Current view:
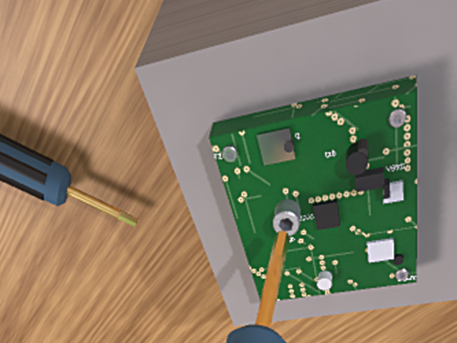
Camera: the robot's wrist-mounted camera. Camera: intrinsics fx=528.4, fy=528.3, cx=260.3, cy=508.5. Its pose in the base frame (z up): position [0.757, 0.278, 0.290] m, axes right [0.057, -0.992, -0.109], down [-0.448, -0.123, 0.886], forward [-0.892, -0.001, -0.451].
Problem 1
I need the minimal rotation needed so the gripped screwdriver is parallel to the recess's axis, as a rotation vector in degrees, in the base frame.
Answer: [4, 13, 0]
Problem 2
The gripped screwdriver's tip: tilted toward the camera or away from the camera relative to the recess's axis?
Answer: Toward
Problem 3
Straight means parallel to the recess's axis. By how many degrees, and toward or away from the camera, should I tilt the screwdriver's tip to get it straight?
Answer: 13 degrees, away from the camera.
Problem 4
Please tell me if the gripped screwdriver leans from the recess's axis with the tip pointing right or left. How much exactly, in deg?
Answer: Right, 4 deg
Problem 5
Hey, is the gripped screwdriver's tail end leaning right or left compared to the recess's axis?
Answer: Left
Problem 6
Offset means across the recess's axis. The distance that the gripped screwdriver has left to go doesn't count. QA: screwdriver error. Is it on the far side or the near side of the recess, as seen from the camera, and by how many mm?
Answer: Near side, 2 mm
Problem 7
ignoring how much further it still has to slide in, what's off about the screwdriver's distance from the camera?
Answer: it's too close
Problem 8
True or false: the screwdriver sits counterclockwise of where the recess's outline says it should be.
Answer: False.
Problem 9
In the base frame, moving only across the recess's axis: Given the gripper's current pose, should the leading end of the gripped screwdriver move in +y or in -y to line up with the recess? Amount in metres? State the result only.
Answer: -y, 0.001 m
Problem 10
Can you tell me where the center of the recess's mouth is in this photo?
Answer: (286, 224)
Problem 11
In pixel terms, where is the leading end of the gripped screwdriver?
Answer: (282, 235)
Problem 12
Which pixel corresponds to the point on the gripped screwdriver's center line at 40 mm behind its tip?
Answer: (259, 339)
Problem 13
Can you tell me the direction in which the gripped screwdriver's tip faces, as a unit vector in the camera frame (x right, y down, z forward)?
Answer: [0.19, -0.95, 0.24]
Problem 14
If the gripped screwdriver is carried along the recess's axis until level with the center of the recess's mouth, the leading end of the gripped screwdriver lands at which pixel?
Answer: (285, 220)
